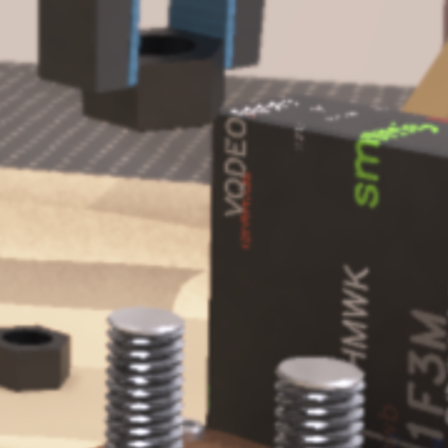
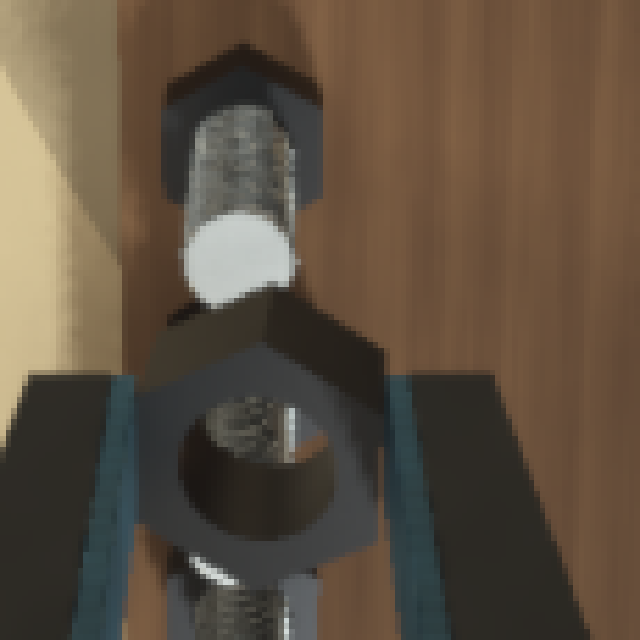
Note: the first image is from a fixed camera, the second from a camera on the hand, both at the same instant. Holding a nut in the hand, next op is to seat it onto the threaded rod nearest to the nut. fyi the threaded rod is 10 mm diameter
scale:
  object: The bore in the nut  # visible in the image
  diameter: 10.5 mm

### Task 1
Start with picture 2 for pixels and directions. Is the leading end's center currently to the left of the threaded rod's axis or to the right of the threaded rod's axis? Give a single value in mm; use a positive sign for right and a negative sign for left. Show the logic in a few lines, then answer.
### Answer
Leading end at (269, 398), threaded rod at (239, 263)
Gap along the axis ≈ 25.4 mm
Pushed straight on, it lands at (268, 247)
Its miss has a component of 29.4 px right
Scale that way ≈ 11.79 px/mm
Offset = 29.4 / 11.79 = 2.5 mm
Answer: 2.5

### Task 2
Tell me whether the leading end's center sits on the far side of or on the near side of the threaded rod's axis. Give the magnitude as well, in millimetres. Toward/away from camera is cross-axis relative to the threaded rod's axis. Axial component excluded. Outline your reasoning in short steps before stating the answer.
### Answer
Picture 2: leading end at (269, 398), threaded rod at (239, 263)
Picture 1: leading end at (154, 111), threaded rod at (145, 317)
Let g be the gap along the axis, d the offset away from picture 2's camera, and s the offset to the right in picture 2
s ≈ 2.5 mm
In picture 2 it looks 9.2 mm out along the axis: 0.42 g + 0.91 d - 0.02 s = 9.2
In picture 1 it looks 25.1 mm out along the axis: 0.96 g - 0.19 d + 0.22 s = 25.1
Solving: g = 25.3 mm, d = -1.5 mm
Answer: near side, 1.5 mm

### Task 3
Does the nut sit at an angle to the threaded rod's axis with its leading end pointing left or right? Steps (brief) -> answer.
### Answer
Leading end at (269, 398)
10 mm back along its center line: (255, 483)
If it were straight, that would be at (270, 477)
The difference has a component of 15.4 px left
At about 15.6 px/mm, that's 15.4 / 15.6 = 1.0 mm
Its back end leans asin(1.0 / 10) = 6° that way, so its leading end points right
Answer: right
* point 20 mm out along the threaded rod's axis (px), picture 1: (148, 158)
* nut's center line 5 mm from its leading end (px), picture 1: (153, 72)
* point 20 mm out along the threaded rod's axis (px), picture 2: (235, 379)
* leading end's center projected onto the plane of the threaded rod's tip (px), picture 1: (150, 311)
